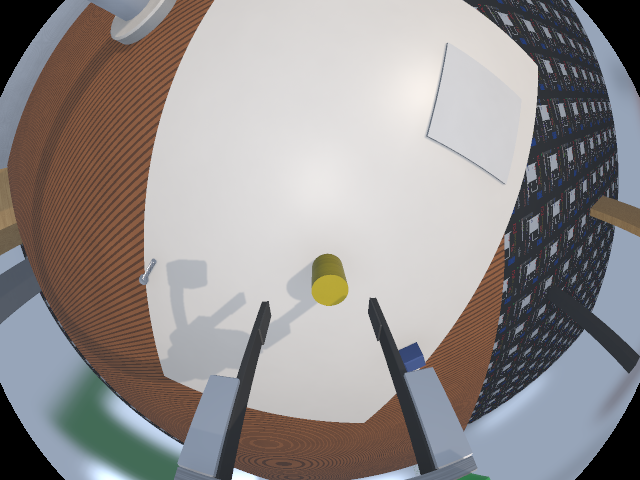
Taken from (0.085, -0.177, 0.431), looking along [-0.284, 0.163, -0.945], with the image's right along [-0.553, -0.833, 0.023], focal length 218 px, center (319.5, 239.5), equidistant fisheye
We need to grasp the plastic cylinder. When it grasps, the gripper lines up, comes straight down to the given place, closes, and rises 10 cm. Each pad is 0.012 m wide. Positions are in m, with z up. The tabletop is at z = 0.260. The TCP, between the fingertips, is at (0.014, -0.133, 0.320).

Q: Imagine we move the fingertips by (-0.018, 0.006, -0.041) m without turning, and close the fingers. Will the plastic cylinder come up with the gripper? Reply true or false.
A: false

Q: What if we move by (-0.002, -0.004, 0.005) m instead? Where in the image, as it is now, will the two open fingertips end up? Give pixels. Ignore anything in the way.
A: (275, 313) and (376, 309)

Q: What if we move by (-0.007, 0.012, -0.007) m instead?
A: (266, 316) and (356, 314)

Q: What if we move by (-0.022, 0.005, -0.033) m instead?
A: (289, 304) and (366, 301)

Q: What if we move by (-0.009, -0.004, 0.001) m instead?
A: (284, 316) and (380, 311)
